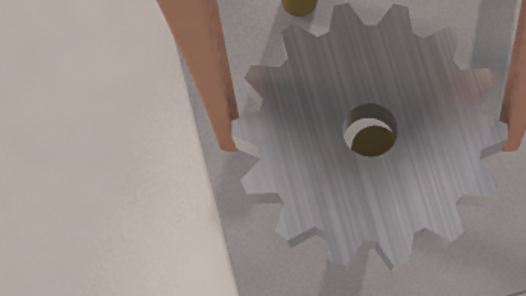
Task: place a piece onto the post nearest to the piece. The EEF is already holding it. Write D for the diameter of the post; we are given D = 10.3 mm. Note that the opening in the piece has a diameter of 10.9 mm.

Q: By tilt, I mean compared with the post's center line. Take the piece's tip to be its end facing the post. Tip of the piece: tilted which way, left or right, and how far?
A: 2° to the right

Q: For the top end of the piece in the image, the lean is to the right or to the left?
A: left

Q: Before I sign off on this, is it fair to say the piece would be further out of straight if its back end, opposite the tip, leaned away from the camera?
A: No

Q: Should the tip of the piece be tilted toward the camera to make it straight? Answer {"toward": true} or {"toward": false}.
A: {"toward": true}

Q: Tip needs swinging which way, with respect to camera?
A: Toward the camera.

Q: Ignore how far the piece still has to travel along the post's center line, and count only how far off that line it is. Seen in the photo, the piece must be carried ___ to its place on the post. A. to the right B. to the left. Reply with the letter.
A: A
